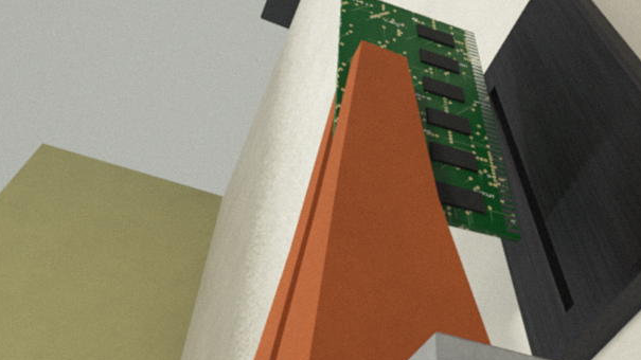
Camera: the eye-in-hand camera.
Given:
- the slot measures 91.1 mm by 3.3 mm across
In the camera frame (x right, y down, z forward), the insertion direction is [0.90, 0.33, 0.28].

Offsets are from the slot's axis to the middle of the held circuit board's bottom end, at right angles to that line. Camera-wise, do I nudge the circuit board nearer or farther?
nearer

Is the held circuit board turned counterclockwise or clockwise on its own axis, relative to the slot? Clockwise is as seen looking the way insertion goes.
clockwise

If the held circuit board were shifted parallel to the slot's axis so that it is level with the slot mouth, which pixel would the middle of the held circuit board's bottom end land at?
(506, 124)

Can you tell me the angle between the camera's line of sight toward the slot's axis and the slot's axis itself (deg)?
61 degrees

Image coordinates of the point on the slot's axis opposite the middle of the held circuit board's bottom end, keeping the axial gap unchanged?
(505, 168)

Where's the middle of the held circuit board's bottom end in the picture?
(492, 119)

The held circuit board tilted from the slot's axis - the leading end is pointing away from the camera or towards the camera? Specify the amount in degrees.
away, 1 degree

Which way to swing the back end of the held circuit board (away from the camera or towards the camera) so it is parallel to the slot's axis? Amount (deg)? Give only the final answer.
away, 1 degree

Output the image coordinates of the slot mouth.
(520, 173)

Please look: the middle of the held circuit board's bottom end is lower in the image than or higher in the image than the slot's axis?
higher

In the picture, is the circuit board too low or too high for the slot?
It's too high in the picture.

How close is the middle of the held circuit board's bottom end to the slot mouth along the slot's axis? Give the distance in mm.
4.9 mm
